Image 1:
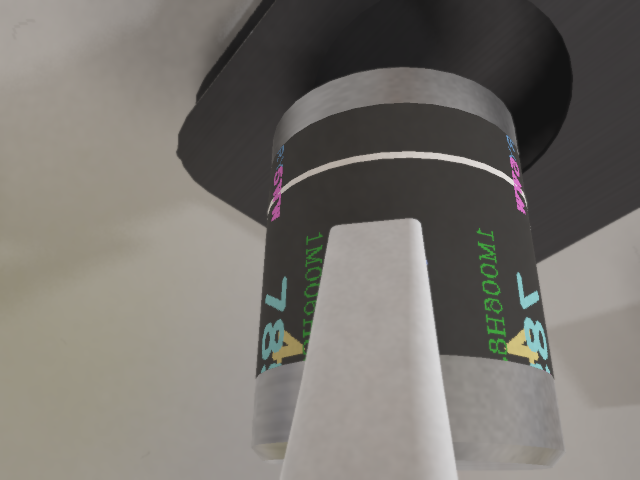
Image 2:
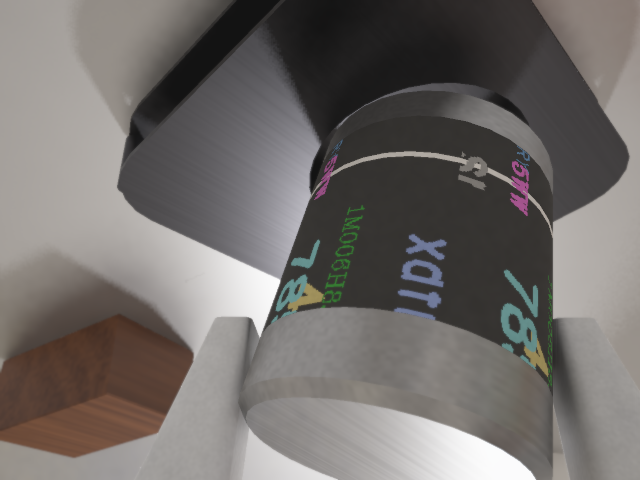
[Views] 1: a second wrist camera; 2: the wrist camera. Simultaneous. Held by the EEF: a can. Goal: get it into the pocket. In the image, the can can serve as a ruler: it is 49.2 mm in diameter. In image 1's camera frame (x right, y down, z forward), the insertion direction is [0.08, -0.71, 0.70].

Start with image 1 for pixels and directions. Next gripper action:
Swing the can's back end 20 deg nearer to the camera, pivoting on its leading end. Move the can 10.5 mm to the right. Then guide it straight in.
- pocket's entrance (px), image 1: [437, 112]
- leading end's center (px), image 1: [390, 143]
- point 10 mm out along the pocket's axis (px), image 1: [440, 138]
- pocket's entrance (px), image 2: [419, 175]
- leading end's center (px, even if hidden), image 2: [433, 176]
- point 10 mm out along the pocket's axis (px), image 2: [427, 205]
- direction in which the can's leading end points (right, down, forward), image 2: [0.25, -0.78, 0.57]
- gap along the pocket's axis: 10.2 mm
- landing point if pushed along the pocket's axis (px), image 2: [424, 144]
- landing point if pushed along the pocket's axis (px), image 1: [389, 116]
